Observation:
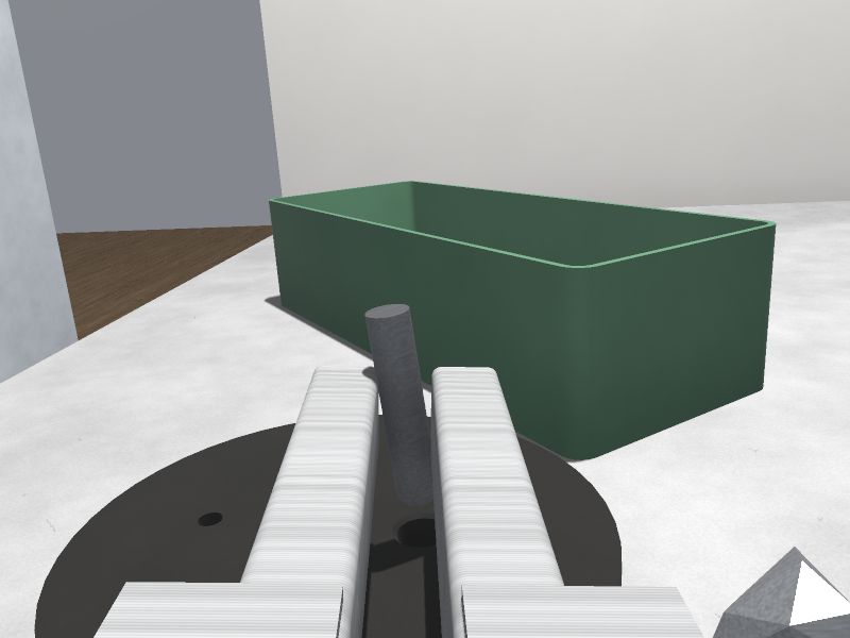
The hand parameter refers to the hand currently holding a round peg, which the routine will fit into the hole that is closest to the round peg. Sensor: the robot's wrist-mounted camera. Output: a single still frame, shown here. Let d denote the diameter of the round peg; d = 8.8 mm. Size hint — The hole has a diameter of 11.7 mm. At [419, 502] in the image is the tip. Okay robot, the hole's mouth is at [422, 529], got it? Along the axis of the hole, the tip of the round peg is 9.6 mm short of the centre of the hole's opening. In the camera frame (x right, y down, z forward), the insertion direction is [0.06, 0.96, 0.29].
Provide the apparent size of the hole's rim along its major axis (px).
52 px
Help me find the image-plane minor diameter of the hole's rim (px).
30 px
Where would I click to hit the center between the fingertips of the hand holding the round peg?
[404, 409]
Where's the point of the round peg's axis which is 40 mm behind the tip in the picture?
[389, 324]
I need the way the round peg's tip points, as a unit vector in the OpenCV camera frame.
[0.15, 0.95, 0.29]
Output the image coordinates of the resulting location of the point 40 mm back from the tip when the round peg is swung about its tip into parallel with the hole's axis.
[407, 322]
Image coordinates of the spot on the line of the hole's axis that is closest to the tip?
[419, 491]
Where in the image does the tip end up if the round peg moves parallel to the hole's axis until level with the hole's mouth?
[422, 541]
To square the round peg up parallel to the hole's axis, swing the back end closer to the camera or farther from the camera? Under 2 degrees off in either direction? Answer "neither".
neither
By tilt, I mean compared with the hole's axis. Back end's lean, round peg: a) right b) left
b
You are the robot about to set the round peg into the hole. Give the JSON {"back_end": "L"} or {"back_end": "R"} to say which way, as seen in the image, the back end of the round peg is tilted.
{"back_end": "L"}
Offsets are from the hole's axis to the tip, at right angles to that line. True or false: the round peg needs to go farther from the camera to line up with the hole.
True
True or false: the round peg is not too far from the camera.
True
